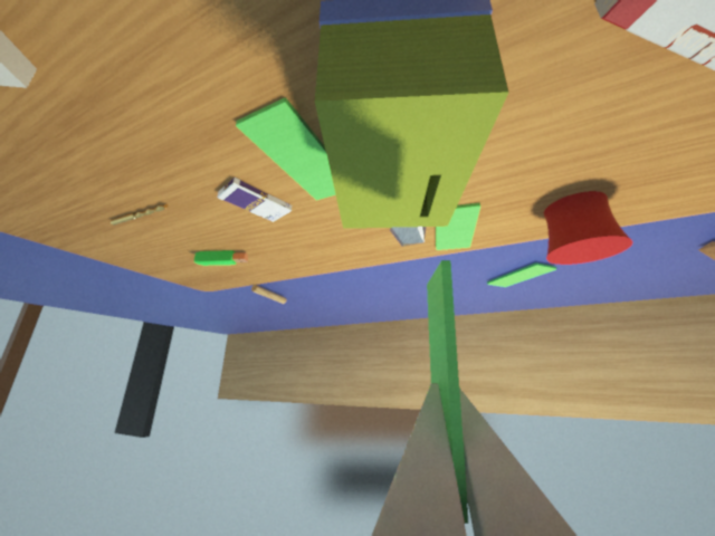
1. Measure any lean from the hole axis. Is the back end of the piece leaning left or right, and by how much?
Left, 2°
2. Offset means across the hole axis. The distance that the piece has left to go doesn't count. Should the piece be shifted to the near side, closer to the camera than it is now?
No
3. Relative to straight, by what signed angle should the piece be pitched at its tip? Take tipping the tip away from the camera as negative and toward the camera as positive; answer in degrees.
-2°
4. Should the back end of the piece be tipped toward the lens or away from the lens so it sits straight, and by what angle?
Toward the lens, 2°
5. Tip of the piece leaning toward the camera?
Yes
